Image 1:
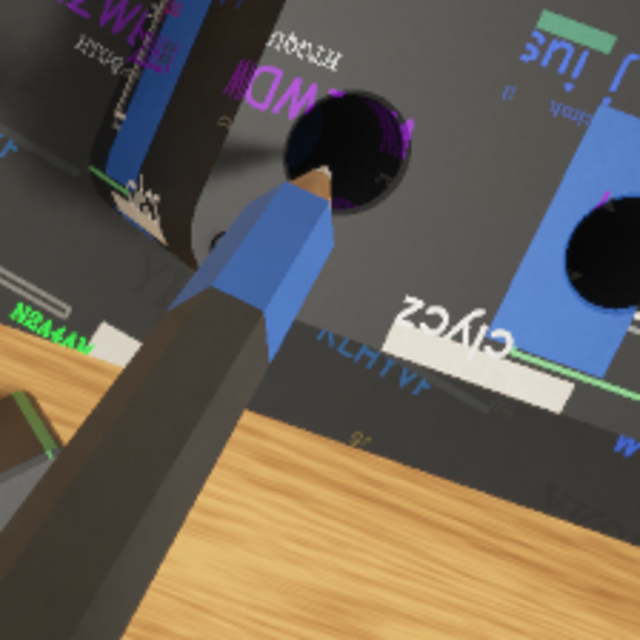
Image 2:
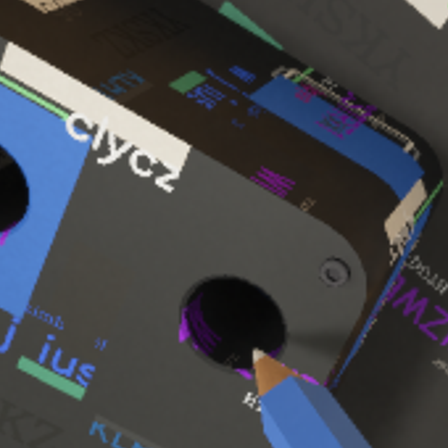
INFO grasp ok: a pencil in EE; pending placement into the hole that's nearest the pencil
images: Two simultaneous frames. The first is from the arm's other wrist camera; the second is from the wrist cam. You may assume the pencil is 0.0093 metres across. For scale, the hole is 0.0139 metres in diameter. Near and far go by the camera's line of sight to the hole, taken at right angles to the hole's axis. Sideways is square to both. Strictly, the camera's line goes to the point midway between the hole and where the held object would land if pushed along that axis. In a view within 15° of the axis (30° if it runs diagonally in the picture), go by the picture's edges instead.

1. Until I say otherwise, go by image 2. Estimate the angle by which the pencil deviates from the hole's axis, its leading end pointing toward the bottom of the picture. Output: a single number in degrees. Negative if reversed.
0

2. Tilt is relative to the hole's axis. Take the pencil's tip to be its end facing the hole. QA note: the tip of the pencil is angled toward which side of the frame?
Left

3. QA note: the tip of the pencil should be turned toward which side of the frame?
Right

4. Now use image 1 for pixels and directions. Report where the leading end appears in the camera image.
(324,170)

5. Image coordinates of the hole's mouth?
(347,153)

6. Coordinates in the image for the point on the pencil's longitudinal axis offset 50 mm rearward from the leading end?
(227,322)

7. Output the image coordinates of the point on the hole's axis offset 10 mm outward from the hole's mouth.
(383,167)

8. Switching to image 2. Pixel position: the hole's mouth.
(233,326)

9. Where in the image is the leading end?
(256,352)

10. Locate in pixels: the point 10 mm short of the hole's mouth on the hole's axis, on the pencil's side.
(208,353)

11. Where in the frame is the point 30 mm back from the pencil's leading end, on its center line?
(313,436)

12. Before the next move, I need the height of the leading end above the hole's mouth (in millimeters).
8.0 mm

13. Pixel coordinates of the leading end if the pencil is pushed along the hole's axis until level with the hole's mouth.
(274,330)

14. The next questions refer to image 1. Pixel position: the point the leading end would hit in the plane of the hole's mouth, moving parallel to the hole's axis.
(298,159)

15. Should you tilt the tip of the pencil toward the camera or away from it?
toward
